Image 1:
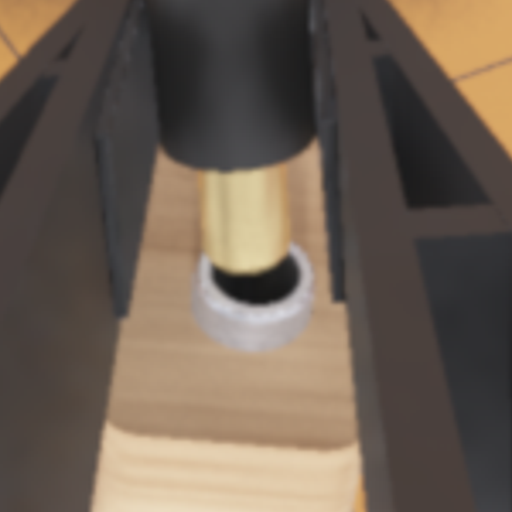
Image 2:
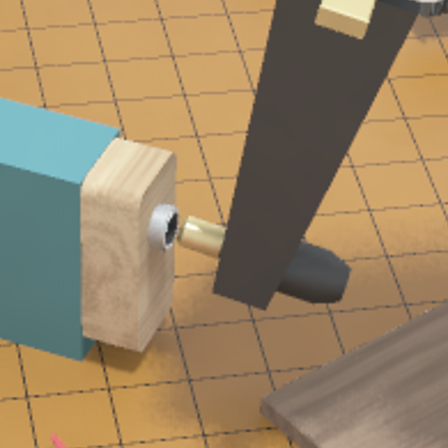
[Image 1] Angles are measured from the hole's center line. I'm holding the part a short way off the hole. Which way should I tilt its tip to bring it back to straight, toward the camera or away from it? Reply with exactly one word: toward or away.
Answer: away
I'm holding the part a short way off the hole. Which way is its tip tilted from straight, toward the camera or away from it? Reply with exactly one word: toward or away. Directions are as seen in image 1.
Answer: toward
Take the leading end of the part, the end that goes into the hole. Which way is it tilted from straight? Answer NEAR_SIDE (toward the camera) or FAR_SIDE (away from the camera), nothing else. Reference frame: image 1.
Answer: NEAR_SIDE
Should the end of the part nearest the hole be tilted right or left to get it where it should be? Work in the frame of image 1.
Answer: left
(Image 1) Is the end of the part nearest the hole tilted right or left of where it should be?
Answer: right
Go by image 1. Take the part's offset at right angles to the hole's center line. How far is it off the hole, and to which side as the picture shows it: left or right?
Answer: 1 mm to the left
